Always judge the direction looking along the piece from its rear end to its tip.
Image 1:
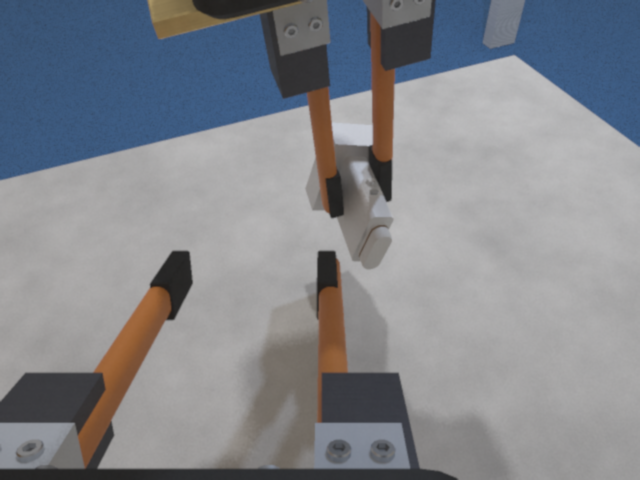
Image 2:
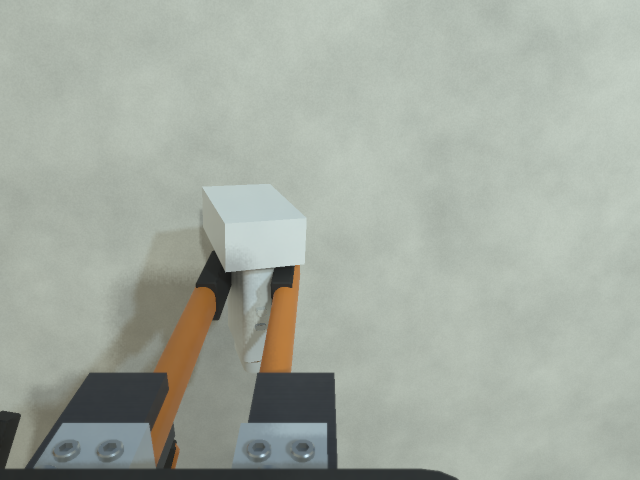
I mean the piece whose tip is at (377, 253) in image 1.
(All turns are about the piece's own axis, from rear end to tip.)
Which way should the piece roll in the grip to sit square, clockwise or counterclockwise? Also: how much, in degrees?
clockwise, 21 degrees
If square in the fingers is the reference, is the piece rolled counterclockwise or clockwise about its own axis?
counterclockwise
